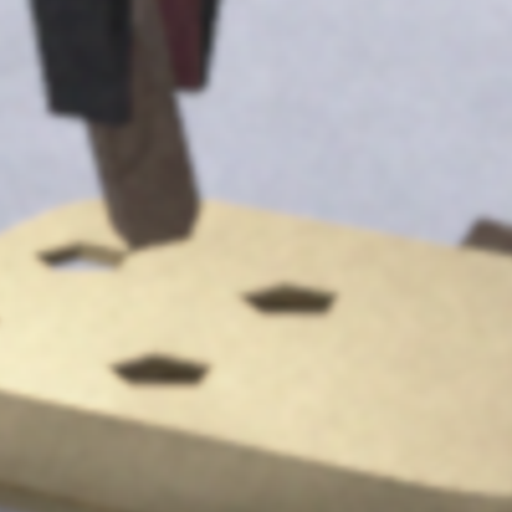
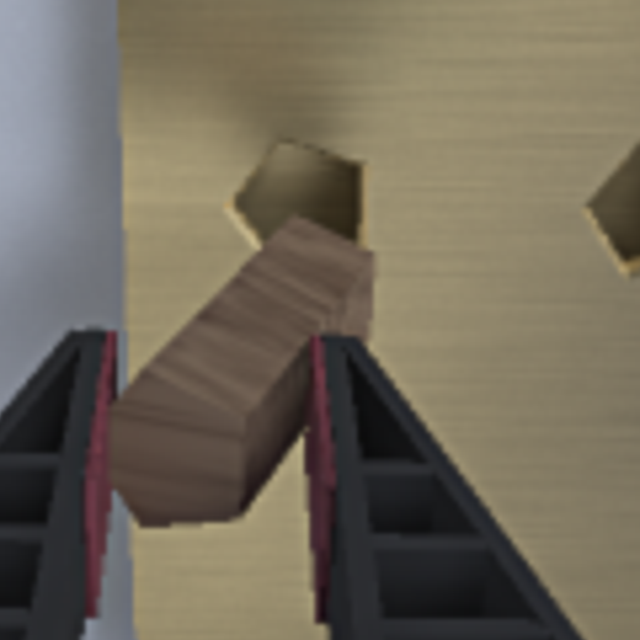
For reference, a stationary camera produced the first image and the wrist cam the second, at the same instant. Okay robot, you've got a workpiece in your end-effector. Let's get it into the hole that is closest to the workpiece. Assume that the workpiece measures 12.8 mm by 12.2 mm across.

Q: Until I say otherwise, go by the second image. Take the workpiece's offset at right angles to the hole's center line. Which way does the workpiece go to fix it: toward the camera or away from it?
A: Away from the camera, 0.9 mm.
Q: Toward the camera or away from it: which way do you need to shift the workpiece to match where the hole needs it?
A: Away
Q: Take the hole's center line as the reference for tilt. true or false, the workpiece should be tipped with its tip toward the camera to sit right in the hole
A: true
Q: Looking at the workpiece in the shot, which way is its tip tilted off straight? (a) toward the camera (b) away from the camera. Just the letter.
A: b
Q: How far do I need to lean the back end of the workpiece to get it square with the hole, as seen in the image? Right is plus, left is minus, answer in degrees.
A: 19.4°
